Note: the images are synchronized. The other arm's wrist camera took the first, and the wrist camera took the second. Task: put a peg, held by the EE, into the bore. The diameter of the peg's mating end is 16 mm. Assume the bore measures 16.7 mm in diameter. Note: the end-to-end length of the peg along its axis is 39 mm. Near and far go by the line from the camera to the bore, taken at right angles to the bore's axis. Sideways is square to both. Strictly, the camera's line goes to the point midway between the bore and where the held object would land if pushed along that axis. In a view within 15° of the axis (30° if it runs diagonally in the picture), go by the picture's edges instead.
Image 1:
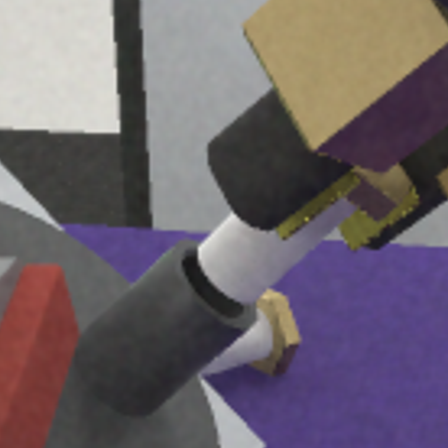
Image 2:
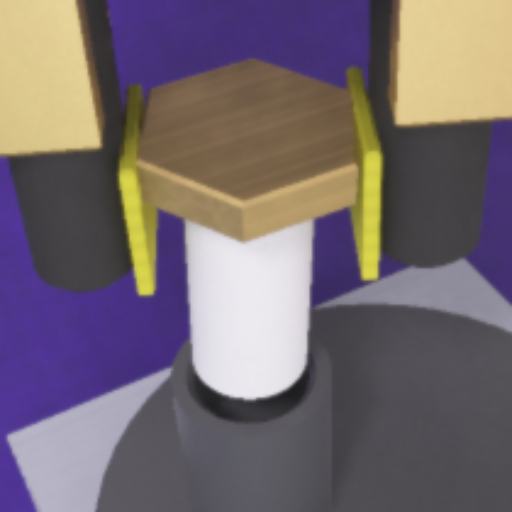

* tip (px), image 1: (228, 272)
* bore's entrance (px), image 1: (216, 283)
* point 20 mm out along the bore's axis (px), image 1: (283, 222)
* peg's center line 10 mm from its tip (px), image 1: (261, 241)
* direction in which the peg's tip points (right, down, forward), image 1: [-0.70, 0.60, 0.38]
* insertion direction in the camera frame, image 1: [-0.72, 0.60, 0.33]
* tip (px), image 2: (249, 354)
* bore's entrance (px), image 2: (250, 372)
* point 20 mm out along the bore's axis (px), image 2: (242, 271)
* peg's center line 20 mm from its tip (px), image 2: (249, 249)
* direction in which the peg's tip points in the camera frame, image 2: [0.02, 0.68, 0.74]
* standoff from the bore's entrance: 3.8 mm
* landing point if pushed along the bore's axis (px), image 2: (250, 372)
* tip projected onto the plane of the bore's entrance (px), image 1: (216, 283)
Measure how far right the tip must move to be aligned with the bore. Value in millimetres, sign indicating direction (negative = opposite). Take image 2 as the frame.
0.0
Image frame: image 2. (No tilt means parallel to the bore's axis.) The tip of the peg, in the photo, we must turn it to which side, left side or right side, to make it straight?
right
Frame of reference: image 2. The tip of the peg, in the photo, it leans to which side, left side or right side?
left
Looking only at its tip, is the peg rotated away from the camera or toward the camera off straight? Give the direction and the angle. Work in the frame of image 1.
Away from the camera, 3°
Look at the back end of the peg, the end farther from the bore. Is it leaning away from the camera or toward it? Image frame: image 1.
Toward it
